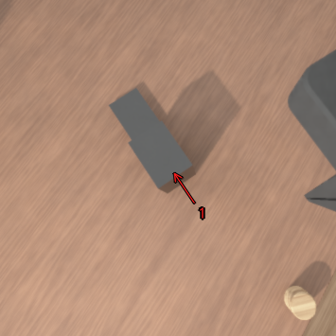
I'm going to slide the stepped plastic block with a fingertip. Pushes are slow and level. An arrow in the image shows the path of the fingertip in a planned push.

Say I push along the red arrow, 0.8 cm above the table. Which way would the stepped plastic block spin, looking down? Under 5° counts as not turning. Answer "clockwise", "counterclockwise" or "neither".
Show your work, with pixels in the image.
The push goes from [194, 202] to [174, 173].
In the image, it goes mostly up.
The center of mass is at [160, 152]. Projected to the push's height, it's at [163, 156].
The push's line passes through the center of mass.
Pushing up, through the center of mass, slides it with almost no turn.
Answer: neither
